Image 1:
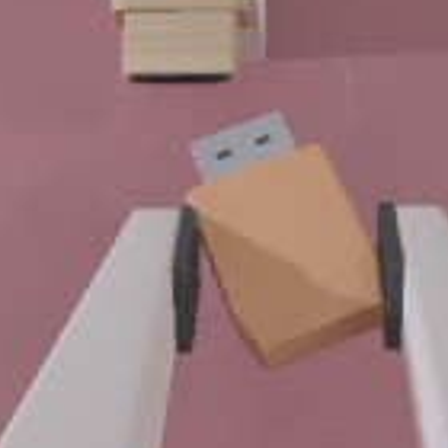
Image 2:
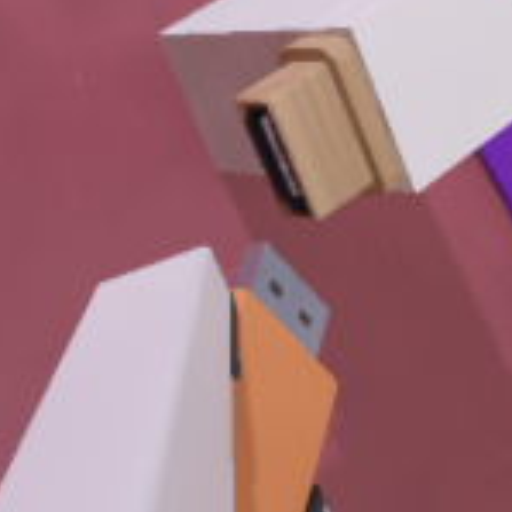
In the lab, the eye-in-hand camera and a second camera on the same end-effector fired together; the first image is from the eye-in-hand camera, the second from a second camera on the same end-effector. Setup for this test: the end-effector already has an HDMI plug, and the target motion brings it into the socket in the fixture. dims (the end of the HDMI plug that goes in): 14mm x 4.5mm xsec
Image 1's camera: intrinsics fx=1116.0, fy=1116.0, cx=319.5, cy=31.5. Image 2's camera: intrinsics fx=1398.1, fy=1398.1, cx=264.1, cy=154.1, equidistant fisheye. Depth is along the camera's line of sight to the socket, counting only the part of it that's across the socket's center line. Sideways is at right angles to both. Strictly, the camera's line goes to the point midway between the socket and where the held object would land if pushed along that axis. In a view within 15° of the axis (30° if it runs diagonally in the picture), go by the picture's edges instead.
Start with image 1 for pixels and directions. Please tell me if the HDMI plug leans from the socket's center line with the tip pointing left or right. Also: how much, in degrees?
Left, 19°

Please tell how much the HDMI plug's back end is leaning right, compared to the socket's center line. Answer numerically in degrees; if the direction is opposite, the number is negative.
+19

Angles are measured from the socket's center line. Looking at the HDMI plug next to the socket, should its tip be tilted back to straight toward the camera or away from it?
Its tip should be tilted back toward the camera.

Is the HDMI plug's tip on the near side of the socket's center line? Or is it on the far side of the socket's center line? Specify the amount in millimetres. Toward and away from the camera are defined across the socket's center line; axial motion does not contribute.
Near side, 10.2 mm

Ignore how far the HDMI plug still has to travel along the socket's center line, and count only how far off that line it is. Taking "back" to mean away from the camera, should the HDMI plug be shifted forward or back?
back

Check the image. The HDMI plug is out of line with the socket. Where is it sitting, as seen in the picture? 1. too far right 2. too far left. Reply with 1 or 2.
1

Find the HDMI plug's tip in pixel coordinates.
(235, 134)

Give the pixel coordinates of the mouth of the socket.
(180, 79)

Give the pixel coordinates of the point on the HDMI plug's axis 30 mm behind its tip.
(310, 303)

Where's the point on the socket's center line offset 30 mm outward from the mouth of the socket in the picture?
(176, 271)

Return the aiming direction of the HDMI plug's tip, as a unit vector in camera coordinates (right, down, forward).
[-0.38, -0.69, 0.62]

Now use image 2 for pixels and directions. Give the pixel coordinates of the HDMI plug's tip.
(283, 278)

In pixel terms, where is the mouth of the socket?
(275, 160)

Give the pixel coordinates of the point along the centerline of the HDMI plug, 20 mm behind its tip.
(240, 420)

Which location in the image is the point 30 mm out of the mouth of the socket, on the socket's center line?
(88, 286)

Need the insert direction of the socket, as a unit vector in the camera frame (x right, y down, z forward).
[0.73, -0.49, 0.48]

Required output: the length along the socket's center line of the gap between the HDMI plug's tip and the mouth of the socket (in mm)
10.8 mm

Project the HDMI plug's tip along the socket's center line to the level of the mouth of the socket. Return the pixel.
(347, 231)

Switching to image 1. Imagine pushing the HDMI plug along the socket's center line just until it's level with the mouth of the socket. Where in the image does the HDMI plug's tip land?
(236, 64)

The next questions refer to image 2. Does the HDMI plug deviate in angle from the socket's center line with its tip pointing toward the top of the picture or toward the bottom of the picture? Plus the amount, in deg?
Up, 30°

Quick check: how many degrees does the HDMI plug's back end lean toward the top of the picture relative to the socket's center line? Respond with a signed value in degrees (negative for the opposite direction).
-30

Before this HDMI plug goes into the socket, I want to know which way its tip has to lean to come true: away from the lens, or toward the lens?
Toward the lens

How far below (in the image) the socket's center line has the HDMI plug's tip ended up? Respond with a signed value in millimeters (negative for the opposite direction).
+12.4
